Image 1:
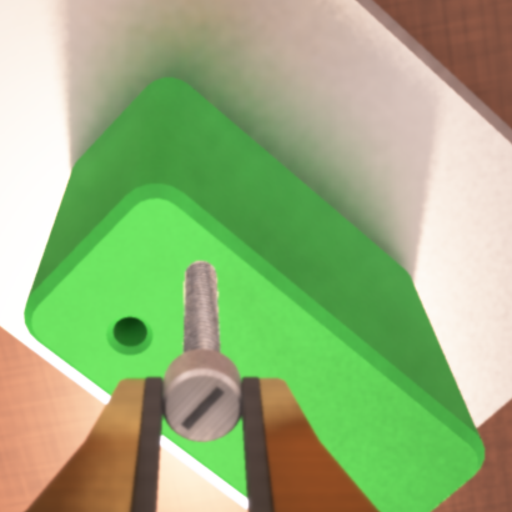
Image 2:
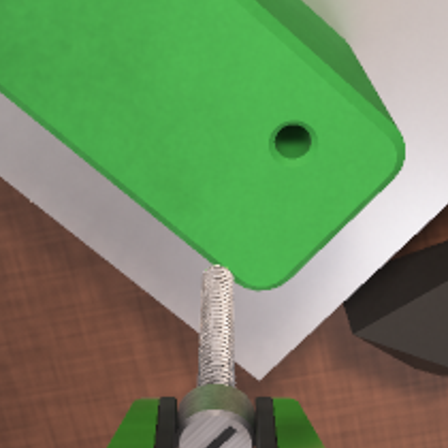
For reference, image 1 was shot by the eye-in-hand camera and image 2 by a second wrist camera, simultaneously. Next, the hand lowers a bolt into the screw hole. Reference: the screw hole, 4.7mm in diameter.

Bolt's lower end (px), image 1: (200, 274)
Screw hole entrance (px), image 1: (129, 335)
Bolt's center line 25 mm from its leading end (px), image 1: (202, 395)
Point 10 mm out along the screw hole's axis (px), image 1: (123, 382)
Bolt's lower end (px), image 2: (217, 278)
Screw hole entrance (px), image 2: (293, 144)
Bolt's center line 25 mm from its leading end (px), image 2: (215, 429)
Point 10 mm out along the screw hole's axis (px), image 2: (300, 175)
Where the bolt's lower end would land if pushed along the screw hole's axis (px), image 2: (217, 245)
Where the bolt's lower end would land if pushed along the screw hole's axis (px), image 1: (200, 240)
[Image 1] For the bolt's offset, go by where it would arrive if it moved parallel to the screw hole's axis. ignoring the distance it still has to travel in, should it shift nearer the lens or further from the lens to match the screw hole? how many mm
further from the lens, 15.0 mm
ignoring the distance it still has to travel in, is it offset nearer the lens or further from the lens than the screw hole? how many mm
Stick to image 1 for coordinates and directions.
nearer the lens, 15.0 mm
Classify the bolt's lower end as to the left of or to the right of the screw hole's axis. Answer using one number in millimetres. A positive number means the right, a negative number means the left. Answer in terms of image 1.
8.6
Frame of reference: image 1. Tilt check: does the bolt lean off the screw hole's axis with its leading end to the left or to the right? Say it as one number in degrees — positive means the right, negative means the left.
0
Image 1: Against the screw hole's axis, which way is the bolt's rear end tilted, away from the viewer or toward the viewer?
Toward
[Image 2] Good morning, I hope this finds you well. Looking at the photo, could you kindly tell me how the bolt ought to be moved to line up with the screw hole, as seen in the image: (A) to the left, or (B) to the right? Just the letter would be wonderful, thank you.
B
